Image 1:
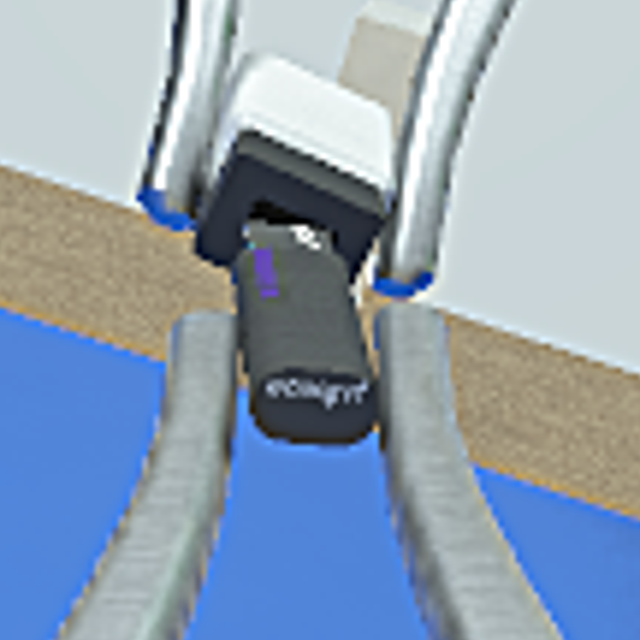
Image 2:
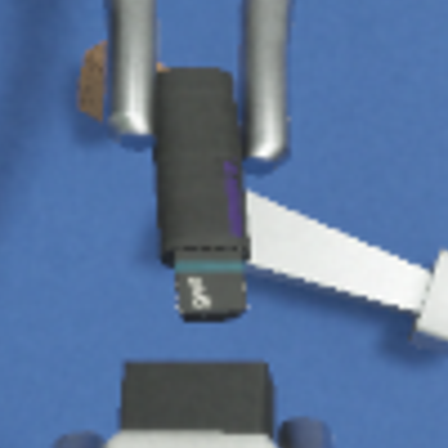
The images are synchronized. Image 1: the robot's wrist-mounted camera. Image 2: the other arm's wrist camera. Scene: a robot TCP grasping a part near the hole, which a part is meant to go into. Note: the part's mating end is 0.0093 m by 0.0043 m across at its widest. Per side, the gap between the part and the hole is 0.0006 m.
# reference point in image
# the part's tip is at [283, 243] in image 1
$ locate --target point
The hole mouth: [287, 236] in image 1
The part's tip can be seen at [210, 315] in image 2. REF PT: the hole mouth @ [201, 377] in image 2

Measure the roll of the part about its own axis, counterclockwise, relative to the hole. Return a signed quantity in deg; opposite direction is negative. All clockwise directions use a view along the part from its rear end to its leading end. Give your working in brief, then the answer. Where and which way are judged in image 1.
Across its leading end, its midline runs from [244, 238] to [322, 247]
Matched to the hole, that would run from [248, 228] to [319, 257]
So it's rolled about 16° counterclockwise
Final answer: 16
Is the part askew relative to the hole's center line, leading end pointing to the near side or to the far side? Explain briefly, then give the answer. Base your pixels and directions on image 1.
Leading end at [283, 243]
30 mm back along its center line: [310, 379]
If it were straight, that would be at [275, 360]
The difference has a component of 18.6 px to the far side
At about 9.97 px/mm, that's 18.6 / 9.97 = 1.9 mm
Its rear end leans asin(1.9 / 30) = 4° that way, so its leading end points to the near side
Final answer: Near side
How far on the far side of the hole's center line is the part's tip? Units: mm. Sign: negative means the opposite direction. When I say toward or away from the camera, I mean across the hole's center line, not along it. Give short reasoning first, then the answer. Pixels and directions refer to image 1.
Image 1: leading end at [283, 243], hole at [287, 236]
Image 2: leading end at [210, 315], hole at [201, 377]
Let g be the gap along the axis, d the offset away from image 1's camera, and s the offset to the right in image 1
s ≈ -0.4 mm
In image 1 it looks 0.8 mm out along the axis: 0.36 g + 0.93 d = 0.8
In image 2 it looks 8.0 mm out along the axis: 0.95 g - 0.3 d + 0.07 s = 8.0
Solving: g = 7.8 mm, d = -2.1 mm
Final answer: -2.1
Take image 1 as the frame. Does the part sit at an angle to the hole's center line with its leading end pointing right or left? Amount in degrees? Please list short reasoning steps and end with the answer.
Leading end at [283, 243]
30 mm back along its center line: [310, 379]
If it were straight, that would be at [275, 360]
The difference has a component of 36.7 px right
At about 10.6 px/mm, that's 36.7 / 10.6 = 3.5 mm
Its rear end leans asin(3.5 / 30) = 7° that way, so its leading end points left
Final answer: 7° left
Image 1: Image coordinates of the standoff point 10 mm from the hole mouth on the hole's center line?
[285, 270]
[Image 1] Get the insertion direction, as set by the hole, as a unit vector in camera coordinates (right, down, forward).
[-0.01, -0.17, 0.98]
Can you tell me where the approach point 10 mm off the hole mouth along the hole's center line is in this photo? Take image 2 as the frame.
[204, 304]
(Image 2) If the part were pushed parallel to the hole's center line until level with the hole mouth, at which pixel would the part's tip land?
[208, 373]
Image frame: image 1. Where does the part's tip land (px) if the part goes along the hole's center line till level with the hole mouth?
[285, 217]
